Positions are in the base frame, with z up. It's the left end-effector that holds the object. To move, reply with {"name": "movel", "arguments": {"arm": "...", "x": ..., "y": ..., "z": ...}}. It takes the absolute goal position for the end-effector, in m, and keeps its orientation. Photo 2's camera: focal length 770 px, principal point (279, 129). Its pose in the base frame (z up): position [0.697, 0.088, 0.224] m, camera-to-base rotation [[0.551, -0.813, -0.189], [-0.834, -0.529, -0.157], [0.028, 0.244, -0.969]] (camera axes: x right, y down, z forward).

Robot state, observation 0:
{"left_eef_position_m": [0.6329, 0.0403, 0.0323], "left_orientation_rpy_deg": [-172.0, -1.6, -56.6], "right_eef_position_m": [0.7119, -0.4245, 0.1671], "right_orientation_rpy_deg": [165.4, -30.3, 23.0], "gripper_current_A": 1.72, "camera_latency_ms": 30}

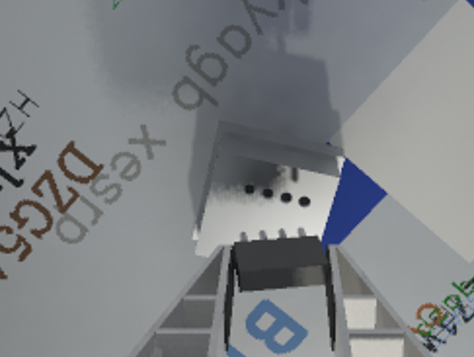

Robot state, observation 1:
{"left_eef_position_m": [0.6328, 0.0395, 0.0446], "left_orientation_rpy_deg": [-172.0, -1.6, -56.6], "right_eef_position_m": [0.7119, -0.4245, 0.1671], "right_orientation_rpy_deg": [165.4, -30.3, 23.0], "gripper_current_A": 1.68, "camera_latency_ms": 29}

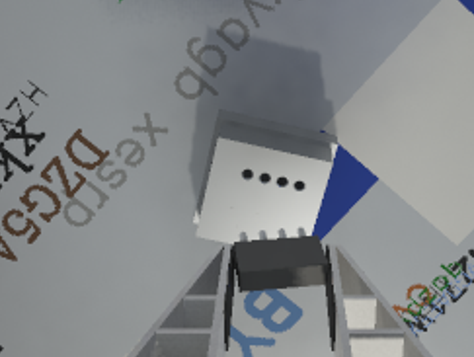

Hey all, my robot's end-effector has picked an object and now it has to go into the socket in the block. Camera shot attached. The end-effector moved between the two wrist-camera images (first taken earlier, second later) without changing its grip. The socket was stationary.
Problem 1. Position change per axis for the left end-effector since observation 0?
[-0.0001, -0.0008, 0.0123]
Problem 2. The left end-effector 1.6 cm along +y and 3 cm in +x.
{"name": "movel", "arguments": {"arm": "left", "x": 0.6628, "y": 0.0555, "z": 0.0446}}
